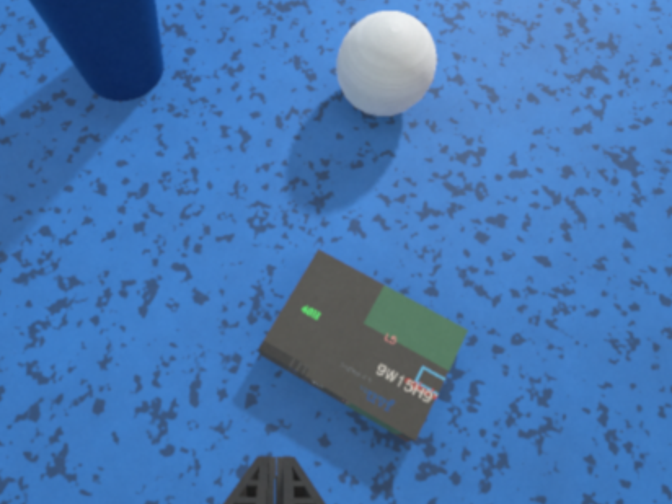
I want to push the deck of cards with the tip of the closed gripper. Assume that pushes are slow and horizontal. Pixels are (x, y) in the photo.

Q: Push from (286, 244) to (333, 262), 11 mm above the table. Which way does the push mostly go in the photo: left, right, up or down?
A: right

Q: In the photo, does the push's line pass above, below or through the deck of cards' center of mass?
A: Above it

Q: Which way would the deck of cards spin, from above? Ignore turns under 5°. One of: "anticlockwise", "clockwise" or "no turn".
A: clockwise
